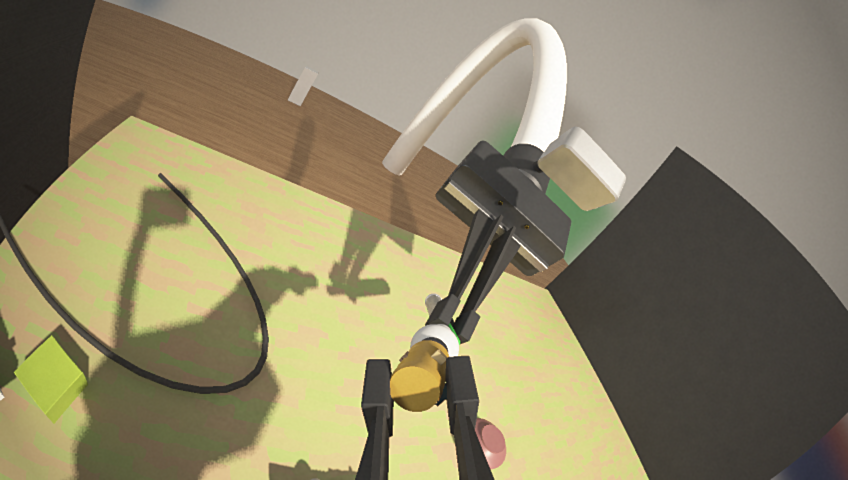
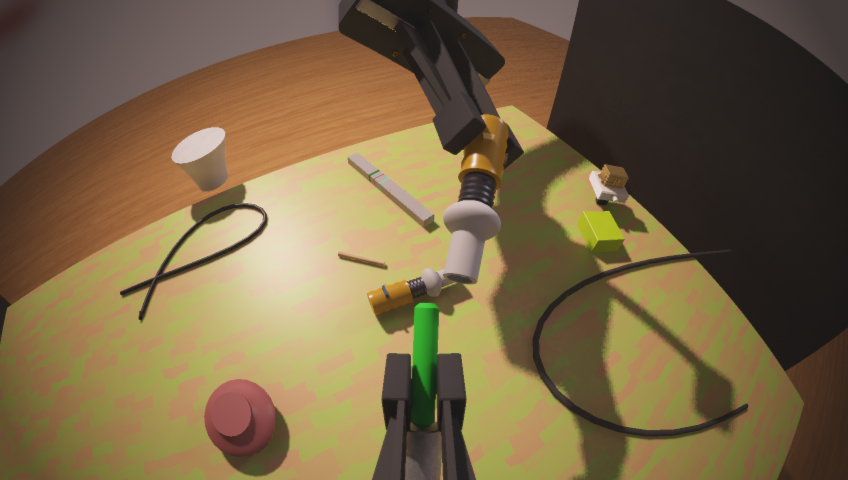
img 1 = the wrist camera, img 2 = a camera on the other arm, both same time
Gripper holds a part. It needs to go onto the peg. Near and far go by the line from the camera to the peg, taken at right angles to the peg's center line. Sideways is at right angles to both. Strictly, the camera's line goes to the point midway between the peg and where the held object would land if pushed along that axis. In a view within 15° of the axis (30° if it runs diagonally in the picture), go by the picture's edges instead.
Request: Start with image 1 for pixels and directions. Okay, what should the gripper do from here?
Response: Swing the part's rear end 11.2 degrees right and 6.8 degrees away from the camera, pivoting on its leading end. Move the part 4.9 mm right and 12.3 mm away from the camera. Then slide it straight on.
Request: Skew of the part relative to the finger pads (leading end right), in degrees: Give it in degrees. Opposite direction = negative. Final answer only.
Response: 11.3
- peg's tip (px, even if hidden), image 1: (452, 344)
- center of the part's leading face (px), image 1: (440, 335)
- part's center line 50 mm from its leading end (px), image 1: (427, 362)
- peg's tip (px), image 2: (427, 303)
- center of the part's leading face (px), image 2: (459, 279)
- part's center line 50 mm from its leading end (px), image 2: (480, 177)
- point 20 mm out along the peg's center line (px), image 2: (428, 255)
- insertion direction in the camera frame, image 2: [-0.04, 0.97, -0.22]
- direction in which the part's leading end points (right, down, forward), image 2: [-0.23, 0.92, -0.33]
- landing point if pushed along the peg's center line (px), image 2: (459, 304)
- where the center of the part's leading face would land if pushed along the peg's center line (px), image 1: (438, 330)
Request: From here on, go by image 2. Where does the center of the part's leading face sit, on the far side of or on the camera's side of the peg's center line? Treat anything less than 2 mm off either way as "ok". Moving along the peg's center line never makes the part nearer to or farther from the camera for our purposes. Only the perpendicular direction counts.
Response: ok
